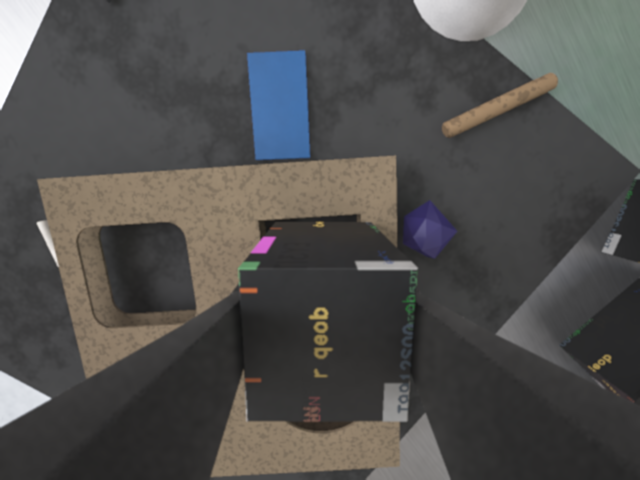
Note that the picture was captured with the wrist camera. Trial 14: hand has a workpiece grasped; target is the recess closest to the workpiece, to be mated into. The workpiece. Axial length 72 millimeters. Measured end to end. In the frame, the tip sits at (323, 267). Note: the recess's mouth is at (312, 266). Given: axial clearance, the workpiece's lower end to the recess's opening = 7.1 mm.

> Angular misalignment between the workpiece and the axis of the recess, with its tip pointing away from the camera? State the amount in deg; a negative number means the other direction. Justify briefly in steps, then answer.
Tip at (323, 267)
50 mm back along its center line: (325, 312)
If it were straight, that would be at (325, 312)
The difference has a component of 0.0 px toward the camera
At about 2.64 px/mm, that's 0.0 / 2.64 = 0.0 mm
Its rear end leans asin(0.0 / 50) = 0° that way
Final answer: 0
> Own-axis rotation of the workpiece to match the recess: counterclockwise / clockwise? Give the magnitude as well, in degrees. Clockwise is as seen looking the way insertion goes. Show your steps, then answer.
Across its tip, its midline runs from (277, 267) to (369, 267)
Matched to the recess, that would run from (277, 269) to (369, 264)
So it's rolled about 4° clockwise
Final answer: counterclockwise, 4°
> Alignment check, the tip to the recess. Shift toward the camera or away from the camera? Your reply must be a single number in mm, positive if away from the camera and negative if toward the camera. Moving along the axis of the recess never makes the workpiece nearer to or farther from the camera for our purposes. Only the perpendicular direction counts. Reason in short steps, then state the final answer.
Tip at (323, 267), recess at (312, 266)
Gap along the axis ≈ 7.1 mm
Pushed straight in, it lands at (322, 262)
Its miss has a component of 3.4 px toward the camera
Scale that way ≈ 1.78 px/mm
Offset = 3.4 / 1.78 = 1.9 mm
Final answer: 1.9
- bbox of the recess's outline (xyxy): [258, 213, 364, 315]
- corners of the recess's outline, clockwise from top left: (258, 220), (361, 213), (364, 309), (268, 315)
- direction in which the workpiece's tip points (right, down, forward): [0.00, -0.20, 0.98]
